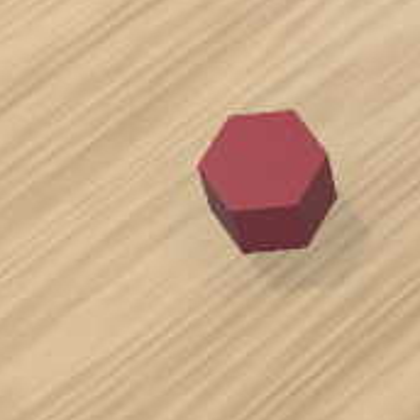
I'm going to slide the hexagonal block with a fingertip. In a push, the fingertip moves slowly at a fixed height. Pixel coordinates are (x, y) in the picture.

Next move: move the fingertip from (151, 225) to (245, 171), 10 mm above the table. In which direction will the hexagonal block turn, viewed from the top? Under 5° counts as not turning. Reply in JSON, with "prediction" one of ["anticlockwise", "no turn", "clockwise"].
{"prediction": "clockwise"}
